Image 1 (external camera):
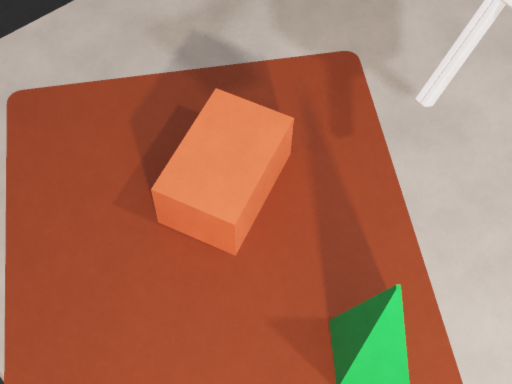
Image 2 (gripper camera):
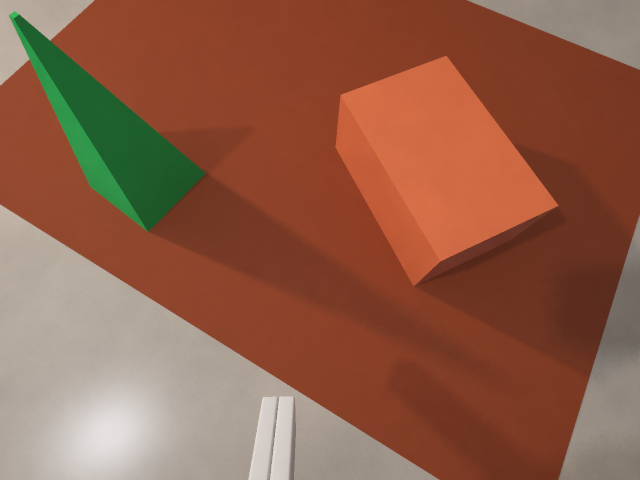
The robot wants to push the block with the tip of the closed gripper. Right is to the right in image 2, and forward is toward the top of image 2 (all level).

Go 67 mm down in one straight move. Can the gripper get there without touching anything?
Yes.
